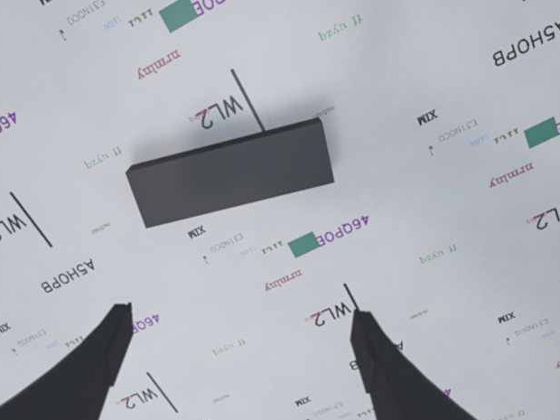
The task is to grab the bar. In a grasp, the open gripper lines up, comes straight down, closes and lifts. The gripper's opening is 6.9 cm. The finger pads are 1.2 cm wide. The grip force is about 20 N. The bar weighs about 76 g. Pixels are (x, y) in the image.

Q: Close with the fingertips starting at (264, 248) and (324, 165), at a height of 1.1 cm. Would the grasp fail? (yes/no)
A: yes
